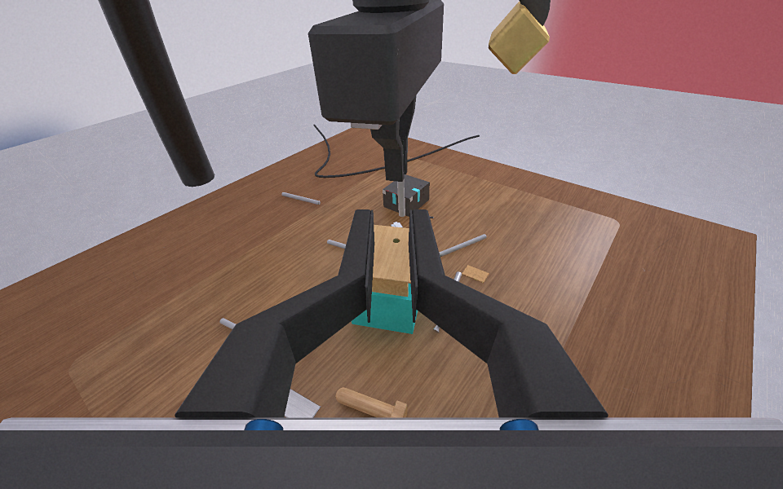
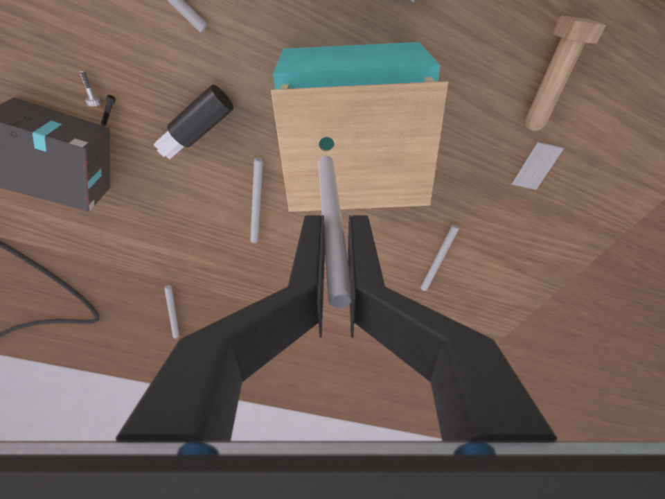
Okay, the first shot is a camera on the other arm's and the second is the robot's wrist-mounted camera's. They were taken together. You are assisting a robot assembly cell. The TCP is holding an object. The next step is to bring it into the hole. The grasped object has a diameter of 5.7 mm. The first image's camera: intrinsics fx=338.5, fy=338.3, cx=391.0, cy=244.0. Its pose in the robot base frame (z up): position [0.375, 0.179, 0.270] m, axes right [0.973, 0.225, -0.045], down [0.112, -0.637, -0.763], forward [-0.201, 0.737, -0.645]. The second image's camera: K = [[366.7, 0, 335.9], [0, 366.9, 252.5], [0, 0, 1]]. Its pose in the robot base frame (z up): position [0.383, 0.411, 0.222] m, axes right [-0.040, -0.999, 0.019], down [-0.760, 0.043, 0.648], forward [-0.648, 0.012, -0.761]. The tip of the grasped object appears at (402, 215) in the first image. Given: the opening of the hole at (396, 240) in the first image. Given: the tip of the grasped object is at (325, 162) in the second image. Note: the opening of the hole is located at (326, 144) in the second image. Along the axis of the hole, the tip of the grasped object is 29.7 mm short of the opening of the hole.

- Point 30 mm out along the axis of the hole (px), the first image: (395, 214)
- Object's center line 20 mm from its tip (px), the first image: (401, 196)
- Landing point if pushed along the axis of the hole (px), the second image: (326, 130)

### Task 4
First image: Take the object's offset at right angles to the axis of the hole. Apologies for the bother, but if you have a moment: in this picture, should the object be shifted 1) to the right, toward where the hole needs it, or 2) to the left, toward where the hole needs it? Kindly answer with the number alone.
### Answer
2
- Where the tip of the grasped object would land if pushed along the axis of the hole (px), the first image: (402, 241)
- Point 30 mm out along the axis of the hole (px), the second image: (326, 178)

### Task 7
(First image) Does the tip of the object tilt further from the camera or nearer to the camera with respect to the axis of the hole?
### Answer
Further

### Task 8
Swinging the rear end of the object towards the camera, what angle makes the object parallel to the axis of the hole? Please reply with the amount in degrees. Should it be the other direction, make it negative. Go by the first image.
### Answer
-3
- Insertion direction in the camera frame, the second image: [-0.02, -0.65, 0.76]
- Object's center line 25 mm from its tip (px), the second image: (329, 198)

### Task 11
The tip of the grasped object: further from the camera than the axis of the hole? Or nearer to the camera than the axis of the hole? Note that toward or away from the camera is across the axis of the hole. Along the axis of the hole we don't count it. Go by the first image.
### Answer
Nearer

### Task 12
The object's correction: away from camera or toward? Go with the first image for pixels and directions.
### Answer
Away from the camera.

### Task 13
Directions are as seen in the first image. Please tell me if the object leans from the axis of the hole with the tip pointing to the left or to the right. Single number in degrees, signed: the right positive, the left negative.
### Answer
1

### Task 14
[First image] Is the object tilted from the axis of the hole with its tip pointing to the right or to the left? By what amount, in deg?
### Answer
1° right

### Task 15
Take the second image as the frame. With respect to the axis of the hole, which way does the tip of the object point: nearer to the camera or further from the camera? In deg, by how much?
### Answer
0°

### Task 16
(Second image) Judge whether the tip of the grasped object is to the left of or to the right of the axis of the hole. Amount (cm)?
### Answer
0.02 cm left
